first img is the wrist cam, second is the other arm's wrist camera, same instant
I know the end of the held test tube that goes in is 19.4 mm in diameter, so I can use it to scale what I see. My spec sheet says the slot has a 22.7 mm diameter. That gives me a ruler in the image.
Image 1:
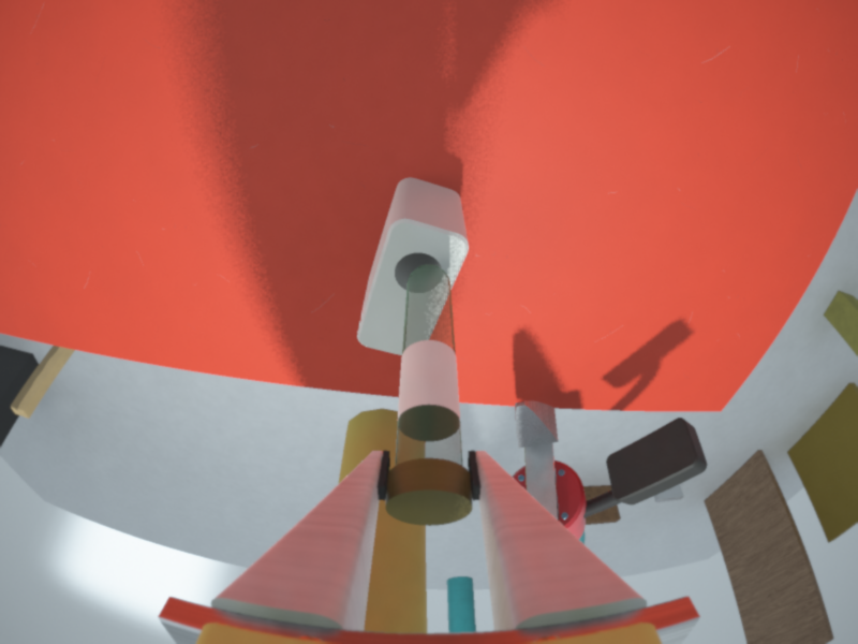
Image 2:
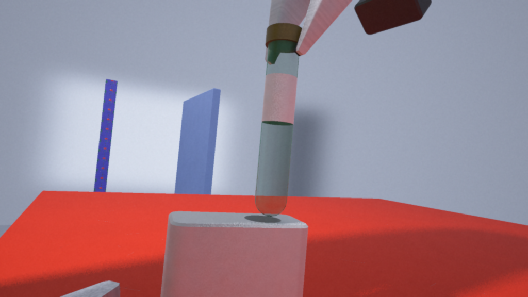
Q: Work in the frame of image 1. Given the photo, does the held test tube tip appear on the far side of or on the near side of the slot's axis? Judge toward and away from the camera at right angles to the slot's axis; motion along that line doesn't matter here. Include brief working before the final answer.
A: Image 1: tip at [428, 274], slot at [418, 273]
Image 2: tip at [269, 215], slot at [262, 218]
Let g be the gap along the axis, d the offset away from image 1's camera, and s the offset to the right in image 1
s ≈ 4.9 mm
In image 1 it looks 0.3 mm out along the axis: 0.54 g + 0.84 d - 0.02 s = 0.3
In image 2 it looks 2.1 mm out along the axis: 0.98 g - 0.11 d - 0.14 s = 2.1
Solving: g = 2.7 mm, d = -1.3 mm
Final answer: Near side
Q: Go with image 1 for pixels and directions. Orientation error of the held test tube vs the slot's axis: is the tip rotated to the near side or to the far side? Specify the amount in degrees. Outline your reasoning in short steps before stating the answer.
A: Tip at [428, 274]
50 mm back along its center line: [428, 348]
If it were straight, that would be at [428, 348]
The difference has a component of 0.0 px to the far side
At about 1.99 px/mm, that's 0.0 / 1.99 = 0.0 mm
Its tail end leans asin(0.0 / 50) = 0° that way
Final answer: 0°
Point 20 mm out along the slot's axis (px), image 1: [417, 298]
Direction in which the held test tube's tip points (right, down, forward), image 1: [0.00, -0.63, 0.77]
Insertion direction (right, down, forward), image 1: [0.00, -0.63, 0.77]
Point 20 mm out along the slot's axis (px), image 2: [265, 186]
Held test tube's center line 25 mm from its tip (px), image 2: [273, 174]
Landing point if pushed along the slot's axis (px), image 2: [269, 220]
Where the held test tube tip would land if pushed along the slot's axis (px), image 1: [428, 271]
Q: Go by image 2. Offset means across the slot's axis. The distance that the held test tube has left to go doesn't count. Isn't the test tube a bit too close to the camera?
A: Yes
